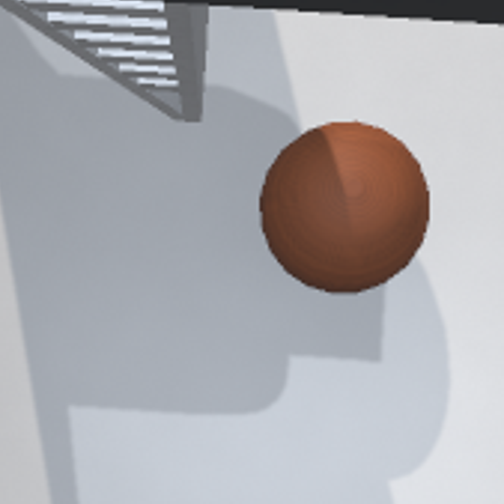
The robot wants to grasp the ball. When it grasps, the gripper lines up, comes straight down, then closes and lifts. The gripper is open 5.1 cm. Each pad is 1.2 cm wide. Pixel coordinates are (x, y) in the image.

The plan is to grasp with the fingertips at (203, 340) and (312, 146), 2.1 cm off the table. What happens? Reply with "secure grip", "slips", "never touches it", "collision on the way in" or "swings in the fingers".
collision on the way in
